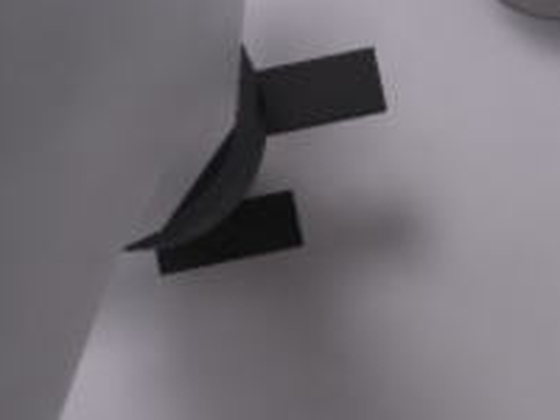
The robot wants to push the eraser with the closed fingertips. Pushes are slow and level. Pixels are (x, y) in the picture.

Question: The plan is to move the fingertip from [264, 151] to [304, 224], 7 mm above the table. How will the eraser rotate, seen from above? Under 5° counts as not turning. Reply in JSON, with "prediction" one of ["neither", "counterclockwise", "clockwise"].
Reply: {"prediction": "clockwise"}

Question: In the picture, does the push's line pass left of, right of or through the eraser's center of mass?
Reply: Right of it

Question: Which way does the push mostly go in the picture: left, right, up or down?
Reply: down
